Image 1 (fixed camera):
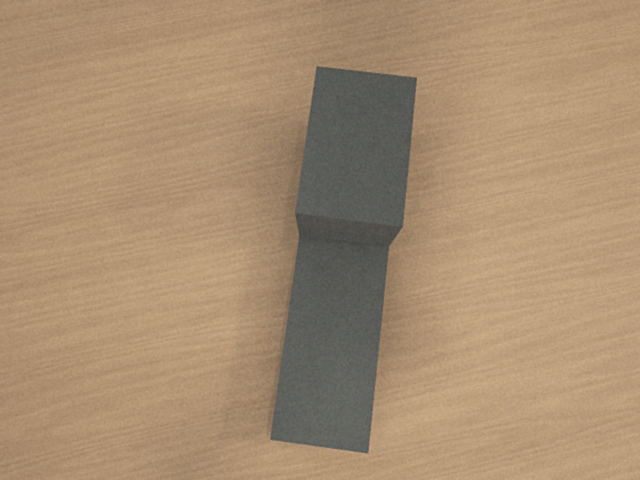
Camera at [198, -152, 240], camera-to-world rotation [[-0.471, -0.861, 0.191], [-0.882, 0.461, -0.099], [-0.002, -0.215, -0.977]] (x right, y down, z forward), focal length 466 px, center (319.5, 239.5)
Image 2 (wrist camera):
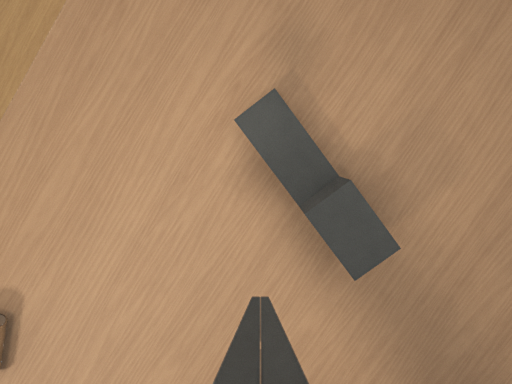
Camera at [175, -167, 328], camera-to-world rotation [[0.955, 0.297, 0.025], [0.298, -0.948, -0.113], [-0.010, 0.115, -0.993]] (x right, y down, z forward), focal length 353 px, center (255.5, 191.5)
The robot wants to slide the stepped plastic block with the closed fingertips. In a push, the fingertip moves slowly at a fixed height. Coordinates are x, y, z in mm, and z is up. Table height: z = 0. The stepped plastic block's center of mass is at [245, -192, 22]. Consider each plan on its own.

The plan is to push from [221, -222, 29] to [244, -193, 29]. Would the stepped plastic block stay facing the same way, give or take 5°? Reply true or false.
true

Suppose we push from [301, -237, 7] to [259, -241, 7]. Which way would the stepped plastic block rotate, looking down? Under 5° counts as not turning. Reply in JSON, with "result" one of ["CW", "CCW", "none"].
{"result": "CW"}

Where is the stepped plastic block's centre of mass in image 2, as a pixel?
[327, 202]
